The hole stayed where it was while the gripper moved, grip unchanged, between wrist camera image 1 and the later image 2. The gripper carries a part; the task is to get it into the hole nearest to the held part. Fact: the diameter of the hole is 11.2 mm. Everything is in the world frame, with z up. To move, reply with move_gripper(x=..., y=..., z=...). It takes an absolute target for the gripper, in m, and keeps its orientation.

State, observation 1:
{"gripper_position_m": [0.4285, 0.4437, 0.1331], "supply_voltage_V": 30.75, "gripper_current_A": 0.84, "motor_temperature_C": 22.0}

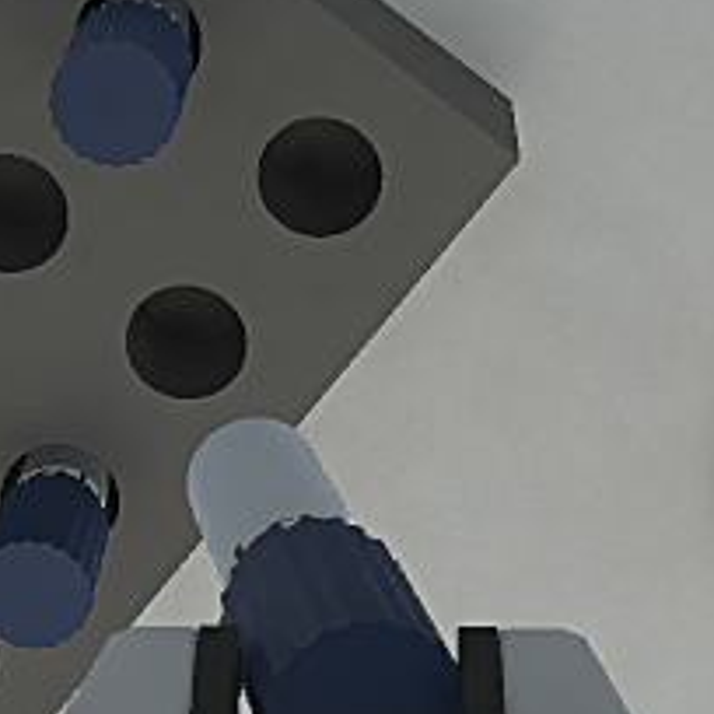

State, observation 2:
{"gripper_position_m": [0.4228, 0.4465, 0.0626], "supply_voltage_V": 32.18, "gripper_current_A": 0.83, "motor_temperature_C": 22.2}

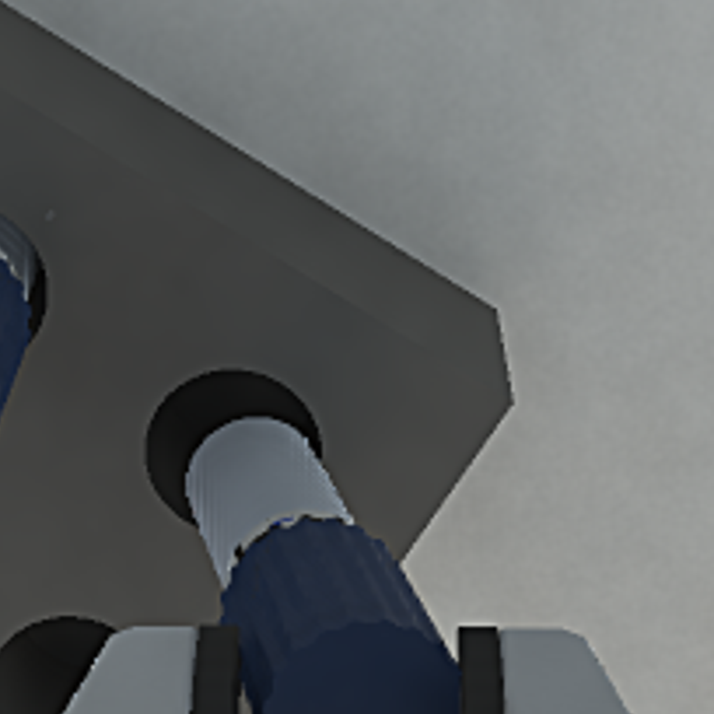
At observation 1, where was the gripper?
[0.4285, 0.4437, 0.1331]
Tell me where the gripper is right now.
[0.4228, 0.4465, 0.0626]
